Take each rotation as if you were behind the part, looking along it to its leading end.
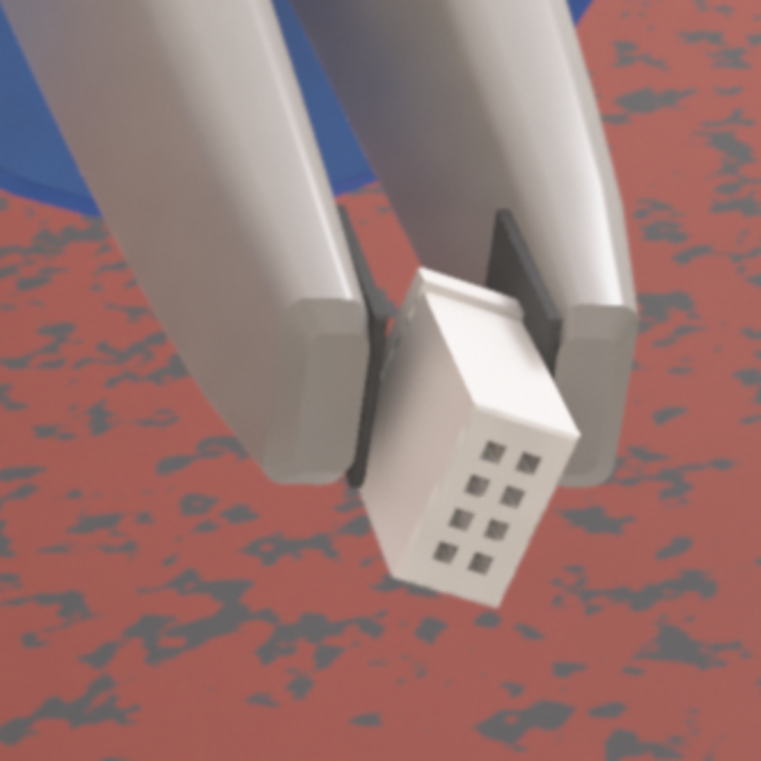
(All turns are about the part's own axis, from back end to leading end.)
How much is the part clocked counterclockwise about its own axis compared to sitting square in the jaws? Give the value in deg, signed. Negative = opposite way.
17

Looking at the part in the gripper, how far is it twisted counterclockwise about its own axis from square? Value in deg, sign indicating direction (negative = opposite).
17
